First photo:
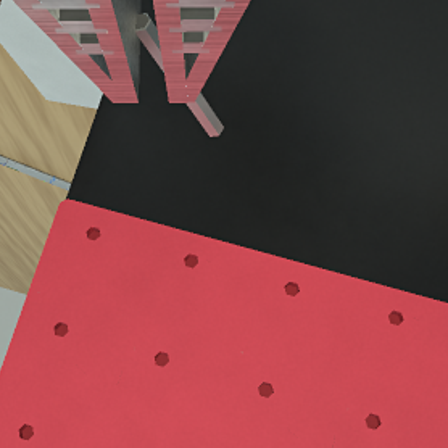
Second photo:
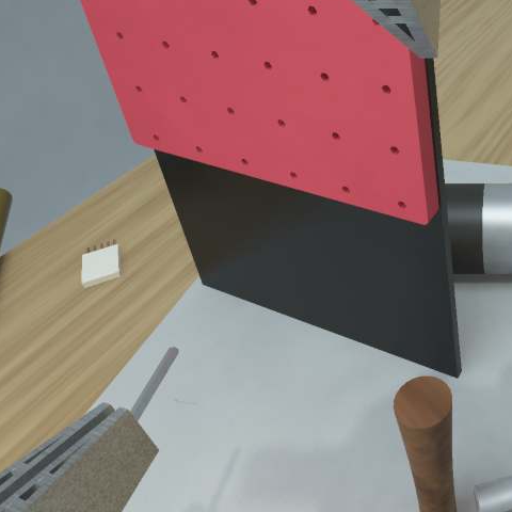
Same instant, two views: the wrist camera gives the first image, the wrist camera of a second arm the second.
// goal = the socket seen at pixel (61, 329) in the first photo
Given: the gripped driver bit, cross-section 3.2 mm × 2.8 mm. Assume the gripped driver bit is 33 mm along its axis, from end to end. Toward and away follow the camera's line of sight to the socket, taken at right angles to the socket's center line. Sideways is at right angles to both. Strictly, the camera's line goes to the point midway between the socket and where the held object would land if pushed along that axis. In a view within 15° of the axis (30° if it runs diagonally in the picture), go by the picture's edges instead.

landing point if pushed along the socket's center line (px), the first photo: (216, 253)
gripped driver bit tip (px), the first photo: (215, 129)
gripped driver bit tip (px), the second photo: (174, 349)
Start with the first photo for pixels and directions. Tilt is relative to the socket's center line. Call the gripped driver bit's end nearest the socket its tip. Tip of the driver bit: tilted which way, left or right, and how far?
18° to the right
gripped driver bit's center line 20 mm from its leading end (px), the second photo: (137, 409)
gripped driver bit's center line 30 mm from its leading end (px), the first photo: (147, 32)
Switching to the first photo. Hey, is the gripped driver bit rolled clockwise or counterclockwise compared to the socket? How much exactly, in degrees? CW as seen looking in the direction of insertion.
Unclear from this view: probably between 5° counterclockwise and 34° counterclockwise. I'd look again from closer, or from another side.
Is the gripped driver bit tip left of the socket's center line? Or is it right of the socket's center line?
right
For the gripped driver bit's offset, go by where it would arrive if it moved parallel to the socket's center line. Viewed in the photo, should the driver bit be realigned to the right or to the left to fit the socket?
Left
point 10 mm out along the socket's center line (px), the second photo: (379, 165)
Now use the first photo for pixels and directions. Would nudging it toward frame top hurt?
Yes
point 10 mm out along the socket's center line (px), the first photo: (54, 321)
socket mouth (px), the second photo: (394, 150)
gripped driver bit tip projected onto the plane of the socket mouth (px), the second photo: (335, 193)
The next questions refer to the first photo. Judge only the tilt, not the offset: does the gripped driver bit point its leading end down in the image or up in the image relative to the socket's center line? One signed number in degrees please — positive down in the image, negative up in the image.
+6
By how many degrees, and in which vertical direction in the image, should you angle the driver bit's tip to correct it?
6° up
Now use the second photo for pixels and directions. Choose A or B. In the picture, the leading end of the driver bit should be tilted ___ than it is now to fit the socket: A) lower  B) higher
A
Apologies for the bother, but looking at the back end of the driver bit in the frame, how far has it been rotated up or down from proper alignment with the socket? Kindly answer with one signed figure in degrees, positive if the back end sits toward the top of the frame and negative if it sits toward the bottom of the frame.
-15°
